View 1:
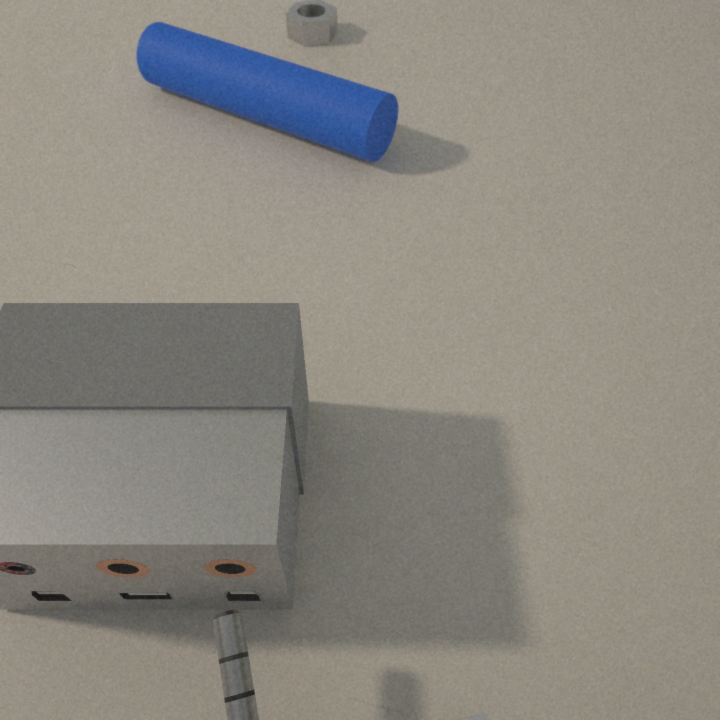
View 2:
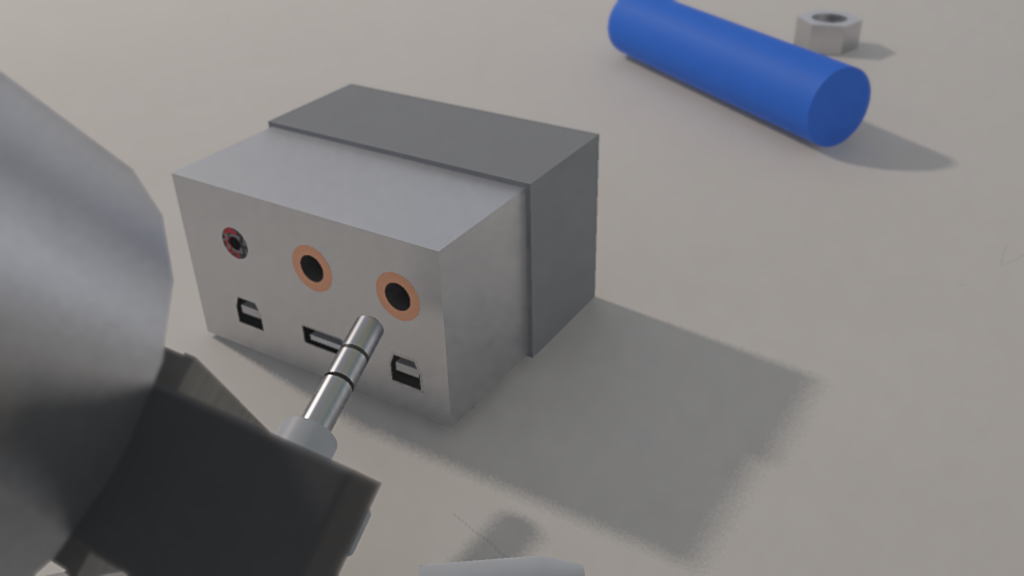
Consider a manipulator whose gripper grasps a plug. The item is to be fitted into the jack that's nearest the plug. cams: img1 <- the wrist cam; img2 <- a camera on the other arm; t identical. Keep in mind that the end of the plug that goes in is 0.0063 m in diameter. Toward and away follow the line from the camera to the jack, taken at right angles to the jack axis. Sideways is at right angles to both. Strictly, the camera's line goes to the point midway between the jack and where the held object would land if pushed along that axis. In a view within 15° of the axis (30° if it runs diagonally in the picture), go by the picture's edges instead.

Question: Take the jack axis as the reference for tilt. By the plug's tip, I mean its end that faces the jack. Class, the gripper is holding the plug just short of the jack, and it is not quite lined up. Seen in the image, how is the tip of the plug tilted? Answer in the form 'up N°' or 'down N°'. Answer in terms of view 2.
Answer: up 19°

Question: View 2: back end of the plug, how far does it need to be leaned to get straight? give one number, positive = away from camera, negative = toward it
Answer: +2°

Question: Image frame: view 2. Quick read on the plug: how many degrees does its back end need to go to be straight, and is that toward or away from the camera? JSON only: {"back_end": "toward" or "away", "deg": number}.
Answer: {"back_end": "away", "deg": 2}

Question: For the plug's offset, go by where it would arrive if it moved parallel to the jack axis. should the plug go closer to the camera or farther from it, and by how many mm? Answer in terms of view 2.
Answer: closer to the camera, 1.1 mm

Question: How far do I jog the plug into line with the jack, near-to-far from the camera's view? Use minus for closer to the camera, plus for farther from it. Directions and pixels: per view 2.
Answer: -1.1 mm

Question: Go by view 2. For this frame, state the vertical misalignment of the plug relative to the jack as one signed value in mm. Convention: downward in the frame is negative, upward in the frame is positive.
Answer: -1.2 mm
